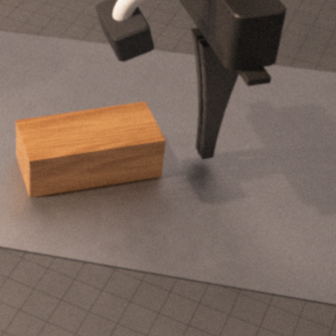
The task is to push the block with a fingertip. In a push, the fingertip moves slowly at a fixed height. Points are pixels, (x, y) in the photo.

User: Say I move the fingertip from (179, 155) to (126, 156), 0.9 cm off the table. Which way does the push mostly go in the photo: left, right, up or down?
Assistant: left

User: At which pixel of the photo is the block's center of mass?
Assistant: (88, 148)

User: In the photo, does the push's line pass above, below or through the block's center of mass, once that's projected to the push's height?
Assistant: Through it

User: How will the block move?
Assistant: It slides along with almost no turn.
